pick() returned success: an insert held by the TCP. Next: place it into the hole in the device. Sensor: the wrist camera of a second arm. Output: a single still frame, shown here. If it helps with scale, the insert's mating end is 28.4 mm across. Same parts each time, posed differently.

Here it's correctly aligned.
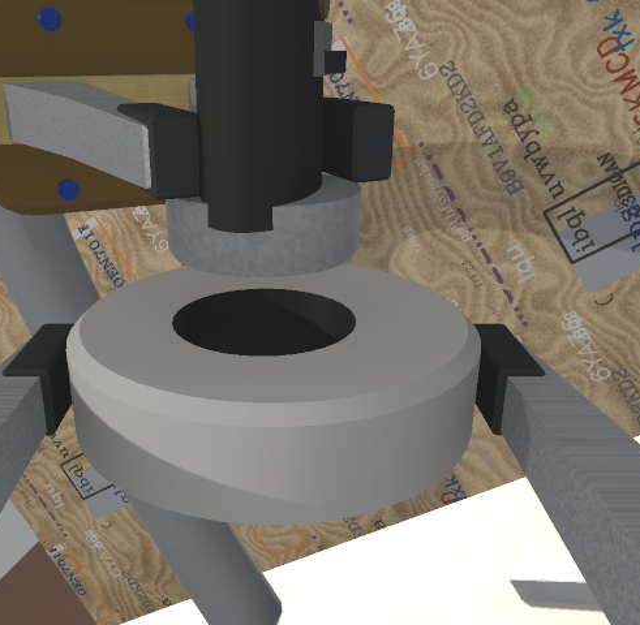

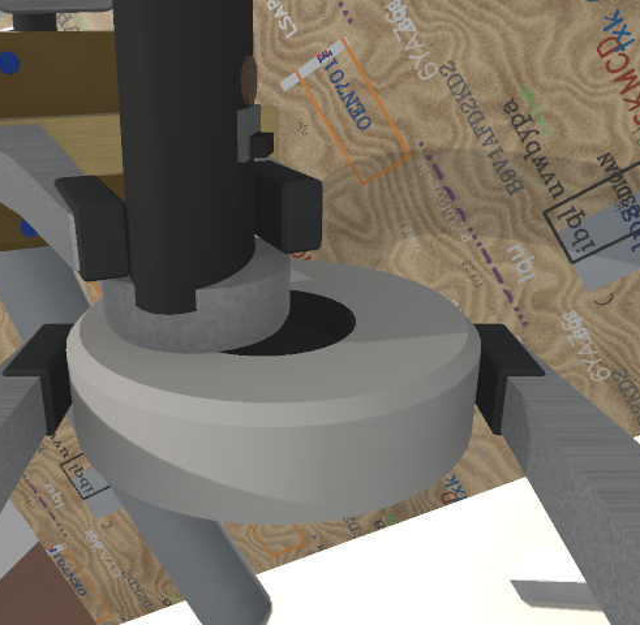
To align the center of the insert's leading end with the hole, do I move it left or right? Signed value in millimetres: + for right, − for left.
10.3
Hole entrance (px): (264,318)

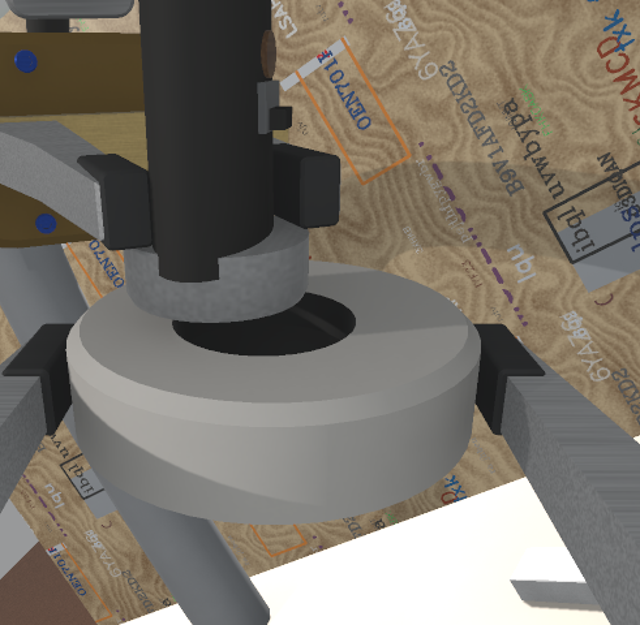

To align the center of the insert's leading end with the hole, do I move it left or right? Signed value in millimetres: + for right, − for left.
7.1
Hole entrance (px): (264,318)

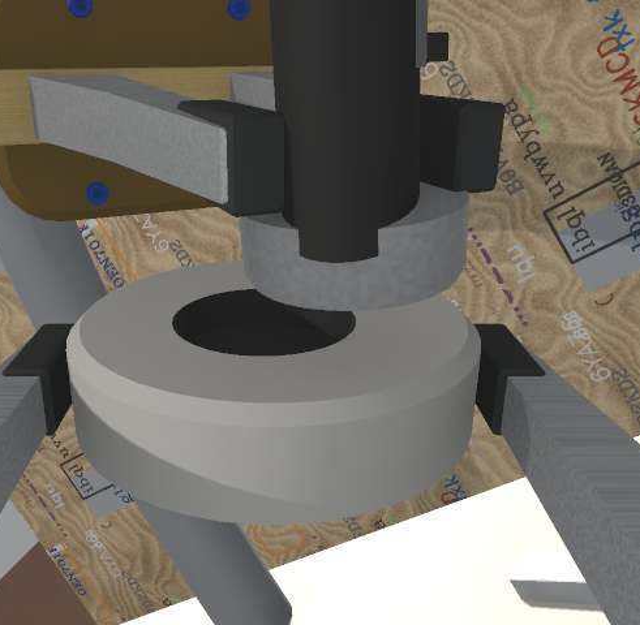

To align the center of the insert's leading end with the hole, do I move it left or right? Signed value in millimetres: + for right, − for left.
-12.5
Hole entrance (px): (264,318)

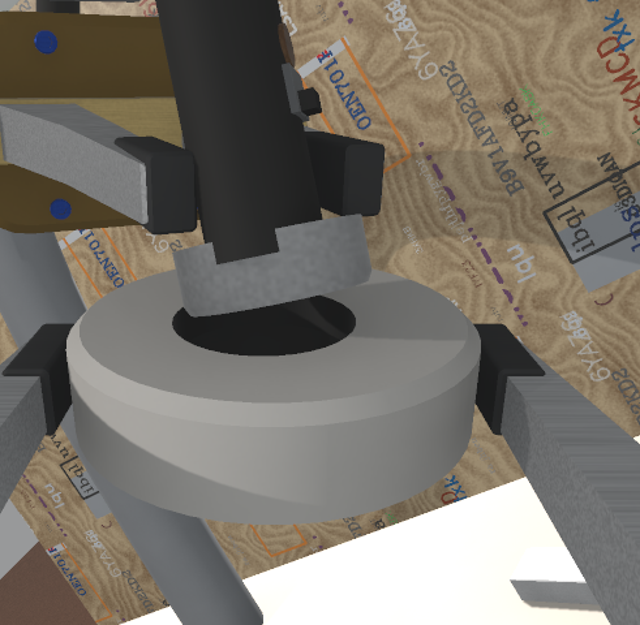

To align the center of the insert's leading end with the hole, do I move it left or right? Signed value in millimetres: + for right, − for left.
-2.4
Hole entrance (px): (264,318)

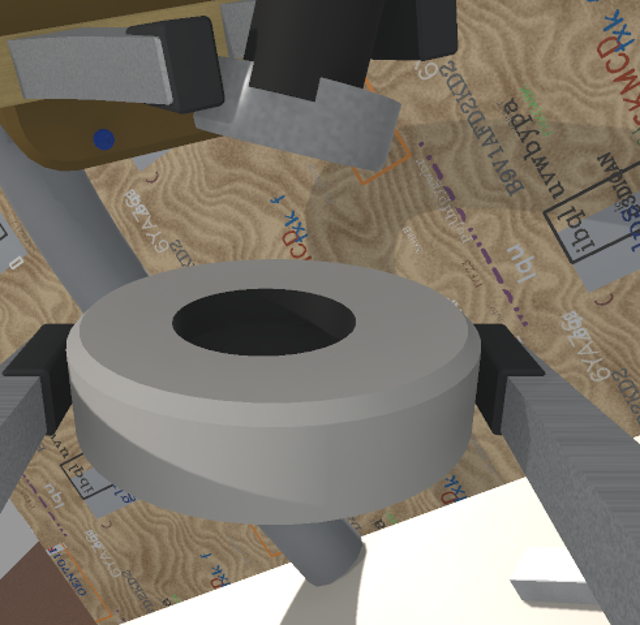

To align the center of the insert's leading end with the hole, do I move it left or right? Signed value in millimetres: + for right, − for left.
-3.6
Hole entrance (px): (264,318)

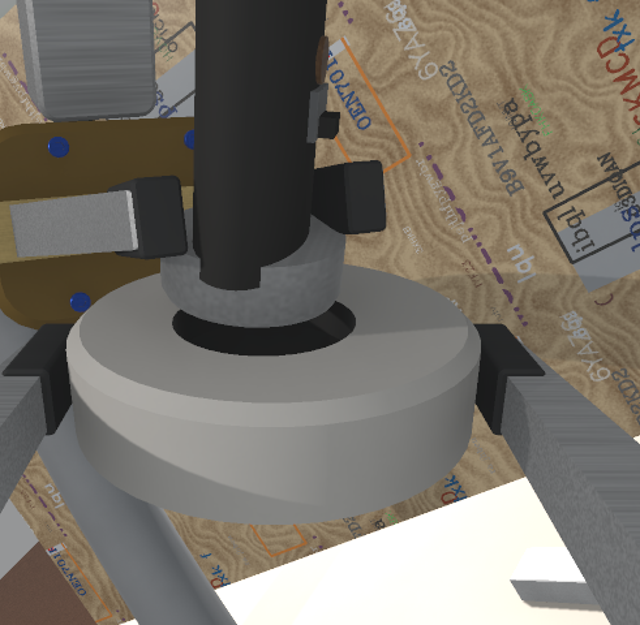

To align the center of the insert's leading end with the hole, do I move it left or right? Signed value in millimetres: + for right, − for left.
2.0
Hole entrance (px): (264,318)
